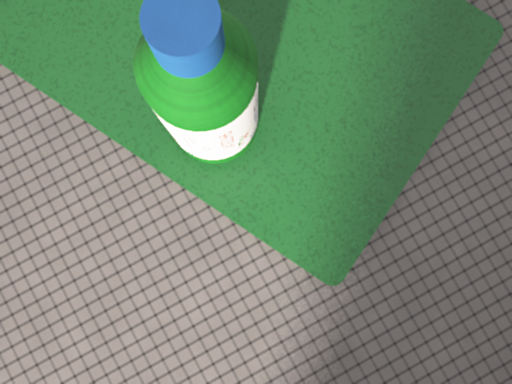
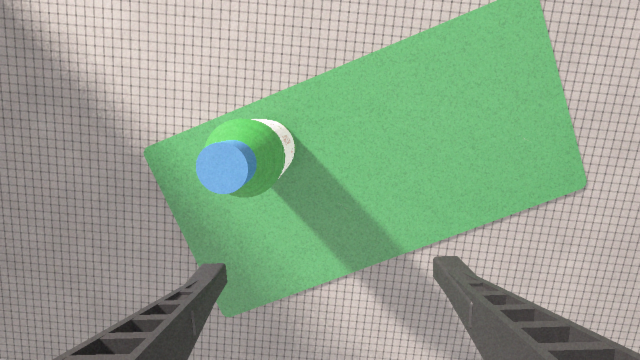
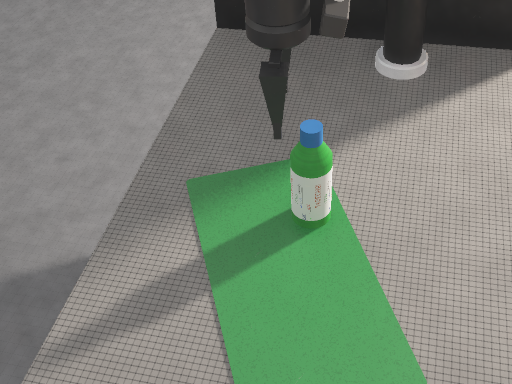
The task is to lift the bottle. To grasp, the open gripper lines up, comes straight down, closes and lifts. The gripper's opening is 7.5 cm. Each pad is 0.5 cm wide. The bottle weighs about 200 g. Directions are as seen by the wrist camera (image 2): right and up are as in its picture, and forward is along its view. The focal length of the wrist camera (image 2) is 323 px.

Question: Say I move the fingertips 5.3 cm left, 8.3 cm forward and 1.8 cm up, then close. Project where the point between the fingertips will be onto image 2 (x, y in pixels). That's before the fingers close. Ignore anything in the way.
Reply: [239, 204]

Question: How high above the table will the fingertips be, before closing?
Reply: 12.9 cm

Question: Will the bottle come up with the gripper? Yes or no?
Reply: No
